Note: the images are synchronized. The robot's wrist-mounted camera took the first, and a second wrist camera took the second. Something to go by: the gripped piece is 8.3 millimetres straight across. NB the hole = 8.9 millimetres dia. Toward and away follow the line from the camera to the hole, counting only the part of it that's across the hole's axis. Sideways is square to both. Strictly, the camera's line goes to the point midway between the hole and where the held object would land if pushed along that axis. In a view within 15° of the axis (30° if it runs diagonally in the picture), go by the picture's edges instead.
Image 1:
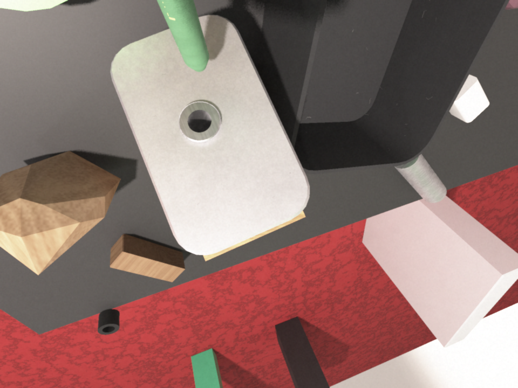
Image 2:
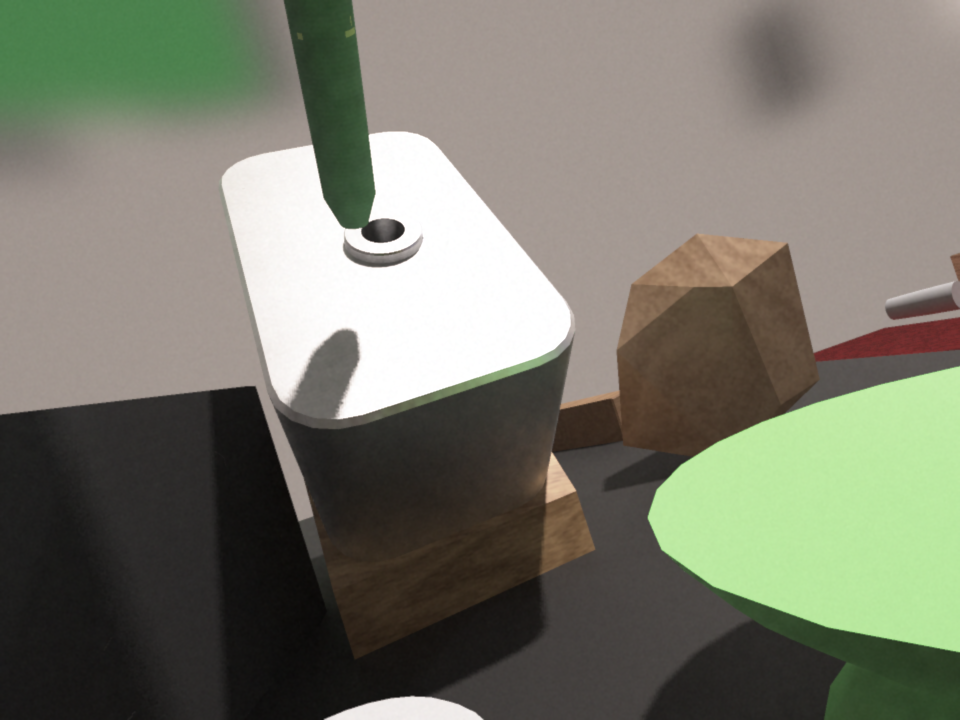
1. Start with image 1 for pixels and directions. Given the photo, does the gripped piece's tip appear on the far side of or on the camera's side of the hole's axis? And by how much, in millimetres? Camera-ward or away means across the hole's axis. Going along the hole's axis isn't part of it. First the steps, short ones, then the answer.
Image 1: tip at (199, 65), hole at (199, 121)
Image 2: tip at (354, 221), hole at (383, 230)
Let g be the gap along the axis, d the offset away from image 1's camera, and s the offset to the right in image 1
s ≈ 7.3 mm
In image 1 it looks 16.5 mm out along the axis: 0.41 g + 0.91 d - 0.07 s = 16.5
In image 2 it looks 1.8 mm out along the axis: 0.83 g - 0.54 d - 0.11 s = 1.8
Solving: g = 11.8 mm, d = 13.4 mm
=> far side, 13.4 mm
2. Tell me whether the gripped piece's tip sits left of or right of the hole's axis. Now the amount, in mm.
right, 7.3 mm
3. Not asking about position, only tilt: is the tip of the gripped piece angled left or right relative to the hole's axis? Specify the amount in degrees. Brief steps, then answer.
Tip at (199, 65)
20 mm back along its center line: (185, 25)
If it were straight, that would be at (185, 23)
The difference has a component of 1.3 px left
At about 3.67 px/mm, that's 1.3 / 3.67 = 0.4 mm
Its back end leans asin(0.4 / 20) = 1° that way, so its tip points right
=> right, 1°
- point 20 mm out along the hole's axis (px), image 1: (187, 96)
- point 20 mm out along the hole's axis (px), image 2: (369, 131)
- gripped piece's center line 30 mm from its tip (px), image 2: (320, 12)
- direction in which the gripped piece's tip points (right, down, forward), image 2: [-0.02, 0.70, 0.71]
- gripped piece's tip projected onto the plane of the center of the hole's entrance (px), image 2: (364, 278)
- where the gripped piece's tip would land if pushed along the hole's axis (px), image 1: (205, 82)
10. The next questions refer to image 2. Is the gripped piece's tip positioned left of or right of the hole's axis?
left
